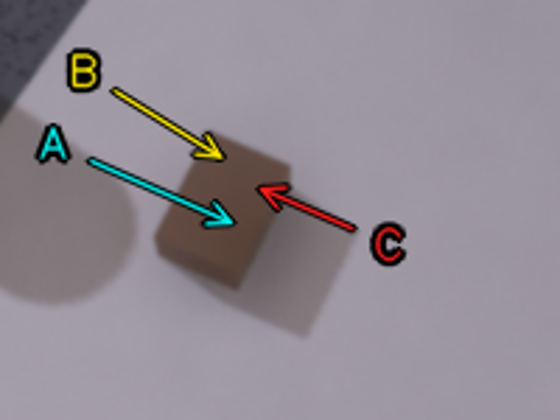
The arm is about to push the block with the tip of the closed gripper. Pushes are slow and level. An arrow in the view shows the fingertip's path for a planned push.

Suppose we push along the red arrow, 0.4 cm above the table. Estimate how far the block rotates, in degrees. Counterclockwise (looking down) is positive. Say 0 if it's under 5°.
27
